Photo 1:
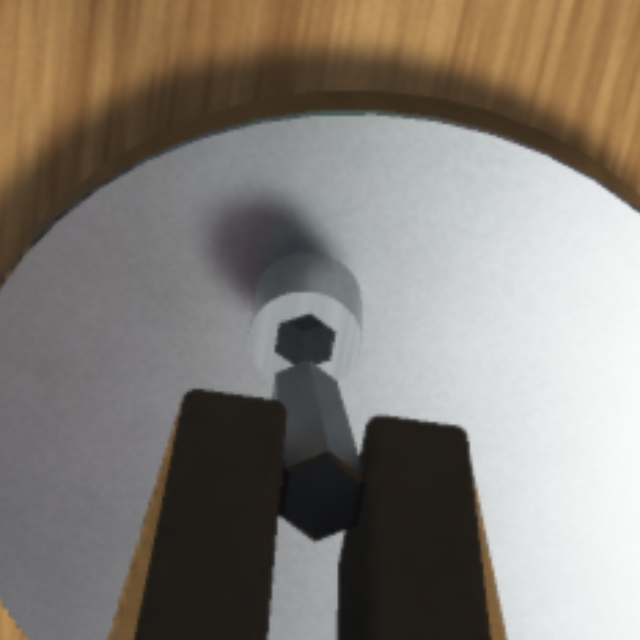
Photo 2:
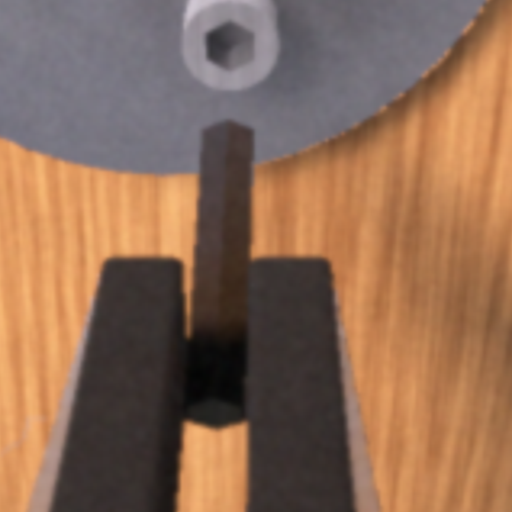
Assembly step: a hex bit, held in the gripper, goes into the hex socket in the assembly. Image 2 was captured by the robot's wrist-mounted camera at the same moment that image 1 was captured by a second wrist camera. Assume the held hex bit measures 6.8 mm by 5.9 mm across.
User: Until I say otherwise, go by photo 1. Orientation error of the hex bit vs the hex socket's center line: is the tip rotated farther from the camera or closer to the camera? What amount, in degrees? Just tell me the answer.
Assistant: 20° farther
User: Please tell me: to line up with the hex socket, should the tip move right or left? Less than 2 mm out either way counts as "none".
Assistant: none
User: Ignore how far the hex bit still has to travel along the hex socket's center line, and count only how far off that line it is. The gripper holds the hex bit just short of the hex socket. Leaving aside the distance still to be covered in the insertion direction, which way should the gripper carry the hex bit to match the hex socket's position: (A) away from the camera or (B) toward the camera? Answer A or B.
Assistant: A
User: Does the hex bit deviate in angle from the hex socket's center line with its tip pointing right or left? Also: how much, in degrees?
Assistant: 3° left
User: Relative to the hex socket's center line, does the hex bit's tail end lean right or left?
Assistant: right
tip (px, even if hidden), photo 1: (303, 393)
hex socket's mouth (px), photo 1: (305, 341)
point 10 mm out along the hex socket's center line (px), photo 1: (301, 392)
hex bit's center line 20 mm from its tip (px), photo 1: (312, 445)
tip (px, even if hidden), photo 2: (228, 136)
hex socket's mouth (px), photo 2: (229, 46)
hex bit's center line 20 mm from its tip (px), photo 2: (221, 281)
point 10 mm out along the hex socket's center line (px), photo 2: (228, 79)
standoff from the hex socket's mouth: 16.7 mm
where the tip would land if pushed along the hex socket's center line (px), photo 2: (231, 76)
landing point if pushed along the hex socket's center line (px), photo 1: (309, 308)
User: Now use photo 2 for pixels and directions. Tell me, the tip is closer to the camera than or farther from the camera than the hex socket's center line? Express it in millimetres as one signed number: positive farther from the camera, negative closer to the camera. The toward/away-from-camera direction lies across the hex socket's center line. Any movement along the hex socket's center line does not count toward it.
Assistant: 4.1
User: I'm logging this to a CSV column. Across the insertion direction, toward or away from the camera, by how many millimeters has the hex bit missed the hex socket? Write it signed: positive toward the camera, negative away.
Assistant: -4.1
